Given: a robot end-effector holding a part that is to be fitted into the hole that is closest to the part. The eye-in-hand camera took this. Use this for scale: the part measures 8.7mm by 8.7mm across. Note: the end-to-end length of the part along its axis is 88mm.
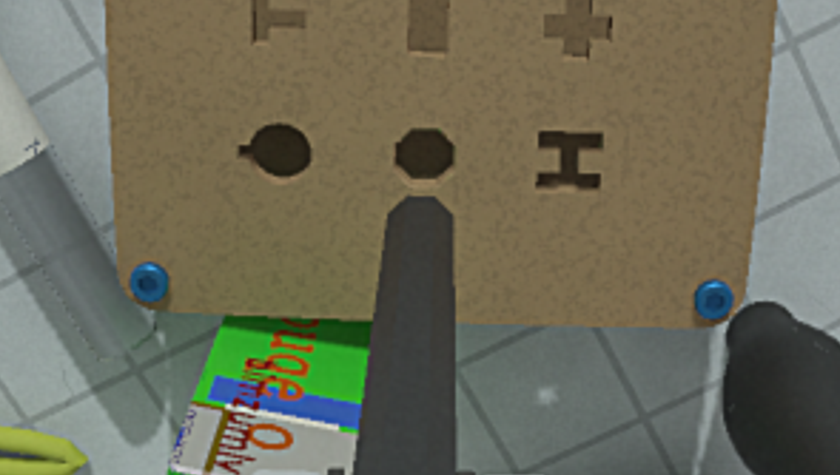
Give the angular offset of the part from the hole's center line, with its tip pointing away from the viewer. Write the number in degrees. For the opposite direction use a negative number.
1
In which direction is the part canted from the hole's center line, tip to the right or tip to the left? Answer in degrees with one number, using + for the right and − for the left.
0
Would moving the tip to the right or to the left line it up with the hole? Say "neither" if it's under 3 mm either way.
neither
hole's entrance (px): (424, 158)
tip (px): (420, 226)
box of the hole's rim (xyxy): [394, 129, 454, 186]
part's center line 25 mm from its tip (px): (415, 302)
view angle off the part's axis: 20°
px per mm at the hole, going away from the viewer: 6.2
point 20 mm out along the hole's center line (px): (422, 202)
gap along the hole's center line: 29.6 mm
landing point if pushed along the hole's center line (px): (424, 158)
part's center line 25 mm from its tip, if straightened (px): (415, 304)
